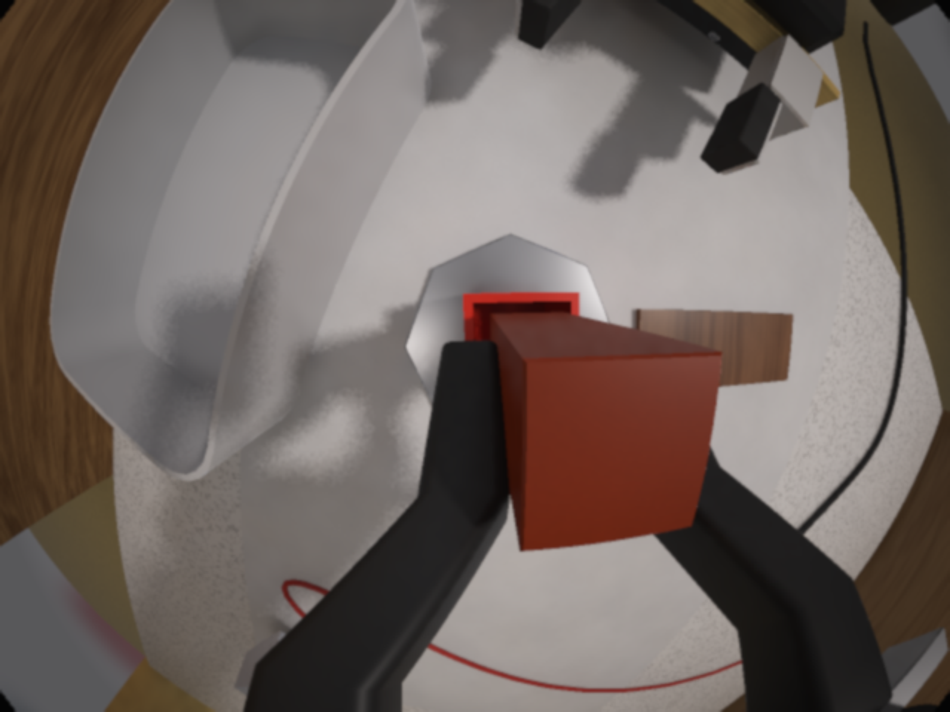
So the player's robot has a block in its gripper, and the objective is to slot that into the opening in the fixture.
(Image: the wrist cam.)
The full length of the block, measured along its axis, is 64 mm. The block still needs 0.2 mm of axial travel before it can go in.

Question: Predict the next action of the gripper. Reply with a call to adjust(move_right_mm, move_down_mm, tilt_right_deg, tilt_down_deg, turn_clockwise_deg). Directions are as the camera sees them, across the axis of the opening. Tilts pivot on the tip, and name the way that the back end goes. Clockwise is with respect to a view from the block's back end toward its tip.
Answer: adjust(-1.2, 0.3, 0, 0, 0)
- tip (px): (528,349)
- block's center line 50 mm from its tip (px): (584,412)
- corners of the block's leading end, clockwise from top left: (490,313), (563,312), (563,384), (492,387)
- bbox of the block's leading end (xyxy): [490, 312, 563, 387]
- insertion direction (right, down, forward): [0.00, -0.17, 0.99]
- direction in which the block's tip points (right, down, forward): [0.00, -0.17, 0.99]
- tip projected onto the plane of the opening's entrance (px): (528,349)
